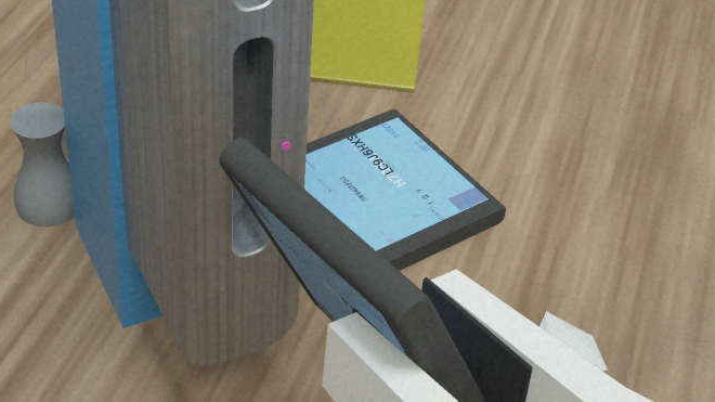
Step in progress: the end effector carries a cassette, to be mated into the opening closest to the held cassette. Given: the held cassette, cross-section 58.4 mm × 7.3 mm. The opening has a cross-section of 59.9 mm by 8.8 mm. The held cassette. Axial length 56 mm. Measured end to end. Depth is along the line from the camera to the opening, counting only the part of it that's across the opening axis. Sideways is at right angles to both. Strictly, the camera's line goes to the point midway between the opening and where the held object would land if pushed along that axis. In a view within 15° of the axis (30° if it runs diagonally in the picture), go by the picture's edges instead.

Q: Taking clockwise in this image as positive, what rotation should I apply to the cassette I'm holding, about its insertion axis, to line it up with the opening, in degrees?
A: +24.7°
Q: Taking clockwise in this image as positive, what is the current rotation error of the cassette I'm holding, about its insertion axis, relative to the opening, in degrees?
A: -24.7°
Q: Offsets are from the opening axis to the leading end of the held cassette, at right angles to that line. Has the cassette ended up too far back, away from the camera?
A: Yes
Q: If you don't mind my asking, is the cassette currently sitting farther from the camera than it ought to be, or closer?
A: farther
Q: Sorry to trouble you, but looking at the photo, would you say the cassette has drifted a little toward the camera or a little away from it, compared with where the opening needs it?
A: away
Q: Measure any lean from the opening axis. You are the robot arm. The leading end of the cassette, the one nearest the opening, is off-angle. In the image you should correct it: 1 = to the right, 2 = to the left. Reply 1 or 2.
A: 1
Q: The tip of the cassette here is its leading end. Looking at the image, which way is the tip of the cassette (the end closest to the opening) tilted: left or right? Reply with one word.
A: left
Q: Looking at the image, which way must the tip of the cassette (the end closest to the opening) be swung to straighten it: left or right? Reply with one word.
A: right
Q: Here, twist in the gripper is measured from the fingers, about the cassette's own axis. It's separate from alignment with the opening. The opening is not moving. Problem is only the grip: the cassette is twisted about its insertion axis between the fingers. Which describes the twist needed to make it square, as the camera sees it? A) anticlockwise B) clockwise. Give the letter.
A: B
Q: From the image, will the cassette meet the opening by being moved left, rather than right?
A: No
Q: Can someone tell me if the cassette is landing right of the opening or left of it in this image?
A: It's landing left of it.
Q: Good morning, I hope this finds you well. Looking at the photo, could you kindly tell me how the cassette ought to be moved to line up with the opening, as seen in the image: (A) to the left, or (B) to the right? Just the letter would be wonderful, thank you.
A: B
